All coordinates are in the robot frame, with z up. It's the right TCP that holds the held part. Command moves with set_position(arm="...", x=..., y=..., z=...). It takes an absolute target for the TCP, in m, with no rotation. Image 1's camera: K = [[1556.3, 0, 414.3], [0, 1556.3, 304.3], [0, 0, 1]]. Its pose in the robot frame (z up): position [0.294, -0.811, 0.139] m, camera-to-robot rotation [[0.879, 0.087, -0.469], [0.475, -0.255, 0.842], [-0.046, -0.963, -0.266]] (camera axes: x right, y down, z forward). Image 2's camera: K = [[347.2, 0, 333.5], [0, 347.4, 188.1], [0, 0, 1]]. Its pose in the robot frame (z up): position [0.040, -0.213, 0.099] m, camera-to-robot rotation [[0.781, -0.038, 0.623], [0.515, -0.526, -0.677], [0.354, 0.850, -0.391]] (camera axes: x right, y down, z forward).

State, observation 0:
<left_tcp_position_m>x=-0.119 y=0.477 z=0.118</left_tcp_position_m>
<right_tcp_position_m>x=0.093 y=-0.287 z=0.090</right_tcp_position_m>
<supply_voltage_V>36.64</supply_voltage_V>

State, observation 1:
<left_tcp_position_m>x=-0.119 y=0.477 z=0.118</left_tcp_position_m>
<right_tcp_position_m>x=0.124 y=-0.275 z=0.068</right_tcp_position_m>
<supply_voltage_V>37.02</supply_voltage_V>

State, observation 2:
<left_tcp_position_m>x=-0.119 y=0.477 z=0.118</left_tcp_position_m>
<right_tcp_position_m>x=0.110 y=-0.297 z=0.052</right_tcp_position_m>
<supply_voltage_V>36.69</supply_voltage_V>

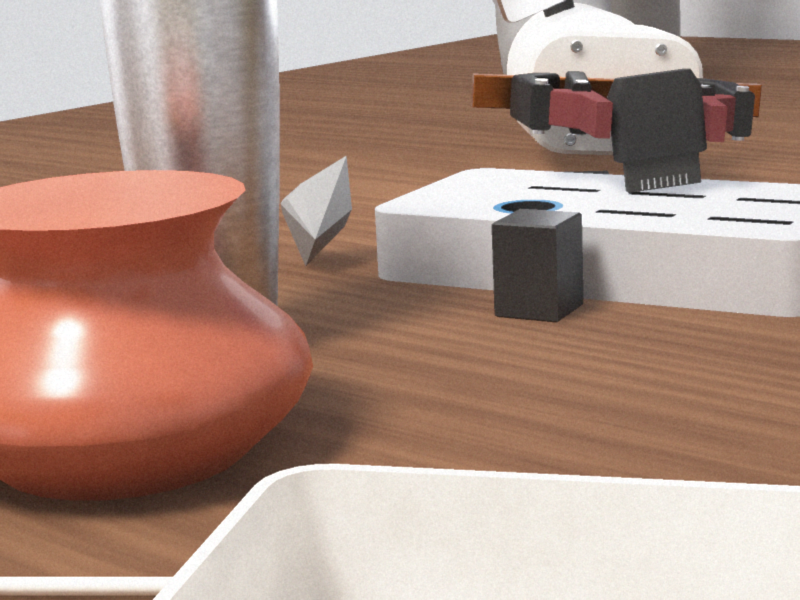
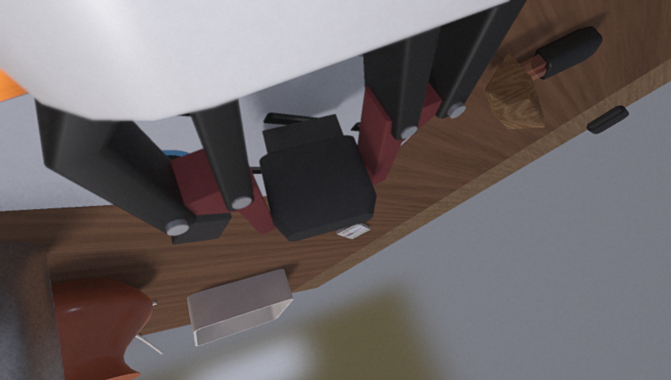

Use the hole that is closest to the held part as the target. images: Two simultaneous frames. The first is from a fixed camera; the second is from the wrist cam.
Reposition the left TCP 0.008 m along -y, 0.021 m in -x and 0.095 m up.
set_position(arm="left", x=-0.140, y=0.469, z=0.213)
